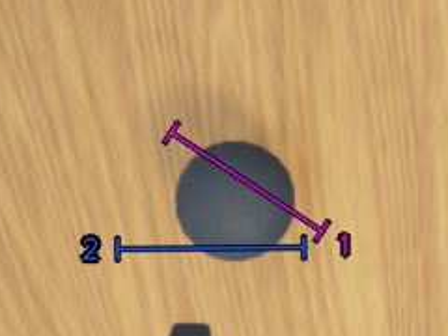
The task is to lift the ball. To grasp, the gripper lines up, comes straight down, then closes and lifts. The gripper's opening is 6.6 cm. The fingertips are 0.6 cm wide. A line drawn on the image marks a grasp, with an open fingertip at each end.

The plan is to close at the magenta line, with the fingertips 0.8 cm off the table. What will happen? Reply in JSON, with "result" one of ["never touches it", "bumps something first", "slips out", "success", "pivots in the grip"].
{"result": "success"}
